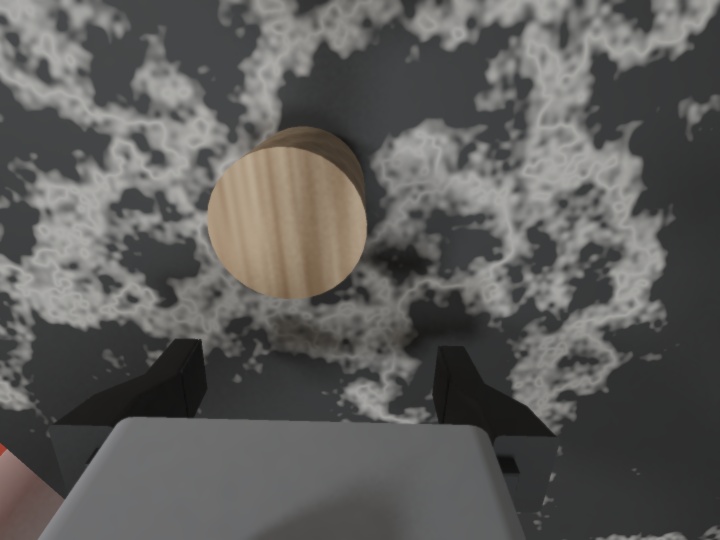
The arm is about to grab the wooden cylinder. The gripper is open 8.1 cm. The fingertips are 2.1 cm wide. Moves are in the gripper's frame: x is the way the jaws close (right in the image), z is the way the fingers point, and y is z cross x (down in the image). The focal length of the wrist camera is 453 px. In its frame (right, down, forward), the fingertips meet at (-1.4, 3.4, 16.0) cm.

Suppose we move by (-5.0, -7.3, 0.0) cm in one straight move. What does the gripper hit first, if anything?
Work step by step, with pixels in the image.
Path of the gripper's tip: (320, 367) to (145, 152)
Height above the table: 3.5 cm to 3.5 cm
After 4.9 cm, a finger hits the wooden cylinder at (362, 247).
Answer: The wooden cylinder
